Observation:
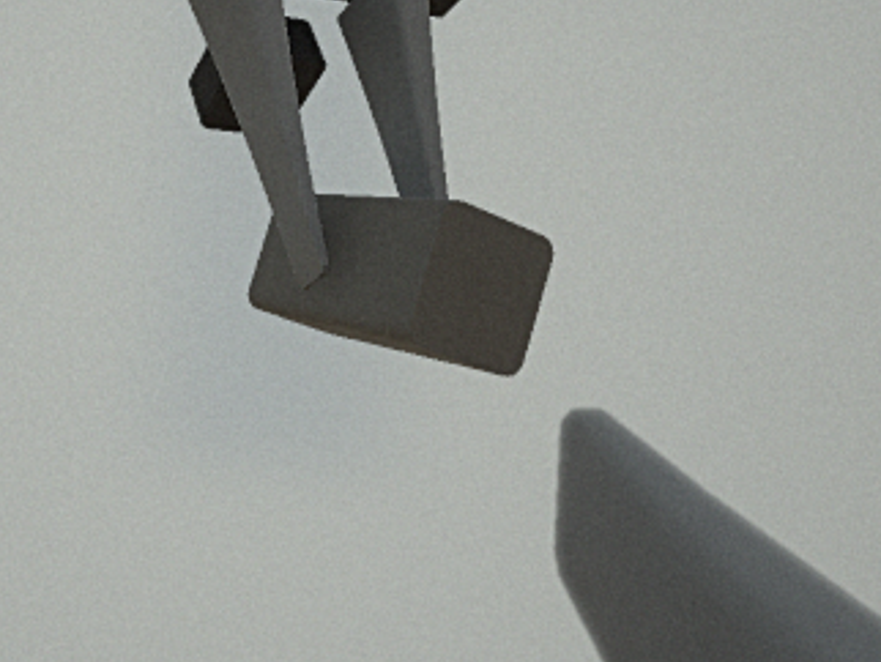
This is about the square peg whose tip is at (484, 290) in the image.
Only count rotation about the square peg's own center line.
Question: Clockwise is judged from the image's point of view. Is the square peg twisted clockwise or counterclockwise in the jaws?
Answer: clockwise
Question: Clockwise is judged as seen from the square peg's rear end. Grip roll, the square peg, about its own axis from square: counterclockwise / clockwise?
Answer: counterclockwise
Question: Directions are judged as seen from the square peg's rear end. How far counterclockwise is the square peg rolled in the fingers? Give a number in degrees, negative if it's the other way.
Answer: 15
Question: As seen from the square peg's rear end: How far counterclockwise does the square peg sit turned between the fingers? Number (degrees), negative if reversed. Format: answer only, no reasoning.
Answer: 15
